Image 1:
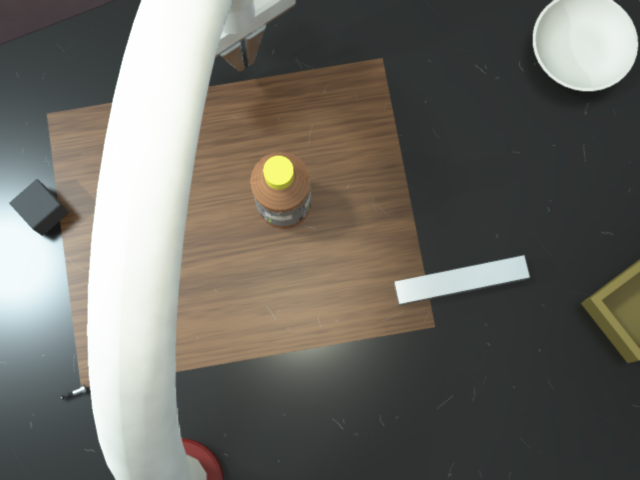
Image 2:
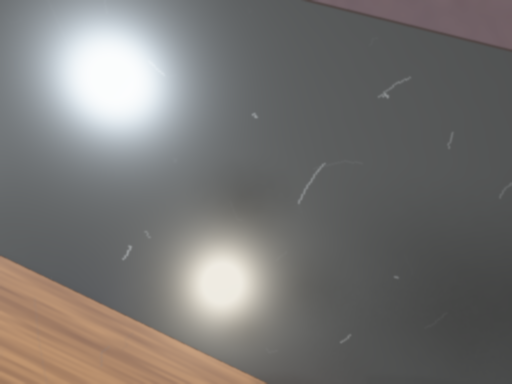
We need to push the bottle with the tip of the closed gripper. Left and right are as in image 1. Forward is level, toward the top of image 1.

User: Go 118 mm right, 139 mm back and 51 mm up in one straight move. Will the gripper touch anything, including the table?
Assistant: No
